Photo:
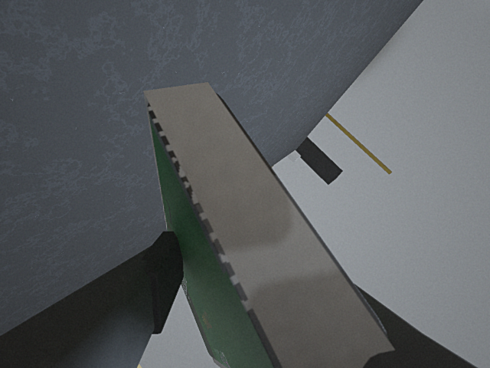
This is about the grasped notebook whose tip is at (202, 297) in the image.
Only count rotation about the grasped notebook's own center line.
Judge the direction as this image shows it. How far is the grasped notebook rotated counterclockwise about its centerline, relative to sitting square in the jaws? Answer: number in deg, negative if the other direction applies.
29
